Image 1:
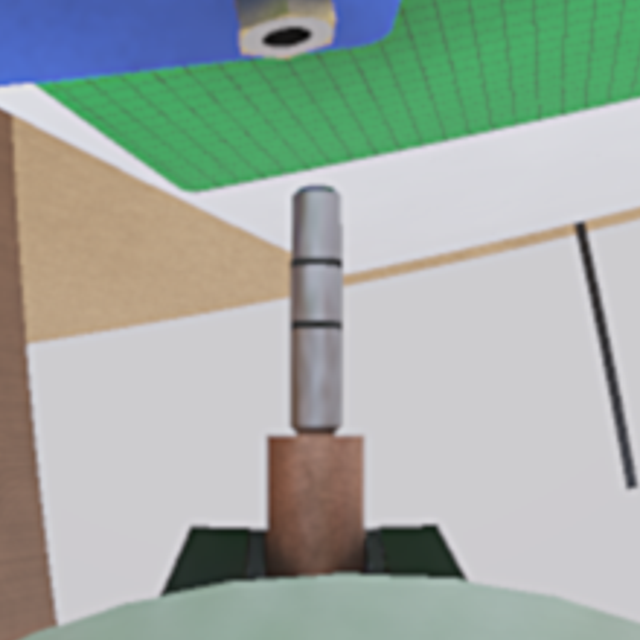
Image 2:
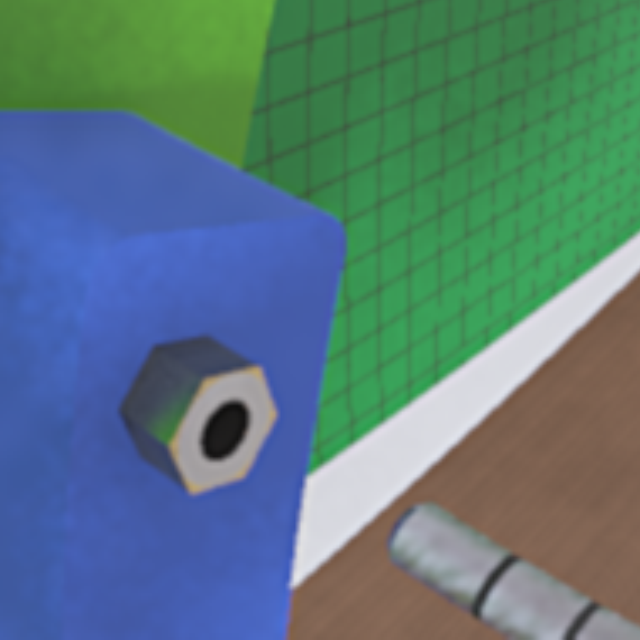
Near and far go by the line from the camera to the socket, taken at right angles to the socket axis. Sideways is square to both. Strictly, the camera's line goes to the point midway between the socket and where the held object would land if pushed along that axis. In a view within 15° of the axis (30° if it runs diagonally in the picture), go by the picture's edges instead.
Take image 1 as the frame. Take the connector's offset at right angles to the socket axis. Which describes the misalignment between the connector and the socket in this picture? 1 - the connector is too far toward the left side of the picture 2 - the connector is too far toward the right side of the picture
2
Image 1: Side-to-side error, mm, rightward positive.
0.7 mm
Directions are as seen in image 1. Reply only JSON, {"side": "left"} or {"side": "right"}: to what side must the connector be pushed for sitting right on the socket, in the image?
{"side": "left"}
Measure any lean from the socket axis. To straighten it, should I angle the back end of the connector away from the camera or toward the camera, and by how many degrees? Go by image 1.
Toward the camera, 2 degrees
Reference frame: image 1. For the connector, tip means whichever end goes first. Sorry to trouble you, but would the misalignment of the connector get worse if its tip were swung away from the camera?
No
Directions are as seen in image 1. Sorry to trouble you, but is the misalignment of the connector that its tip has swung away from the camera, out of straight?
No
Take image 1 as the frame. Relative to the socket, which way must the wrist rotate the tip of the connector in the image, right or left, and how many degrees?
Left, 9 degrees
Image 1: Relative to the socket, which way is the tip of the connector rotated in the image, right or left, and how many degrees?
Right, 9 degrees
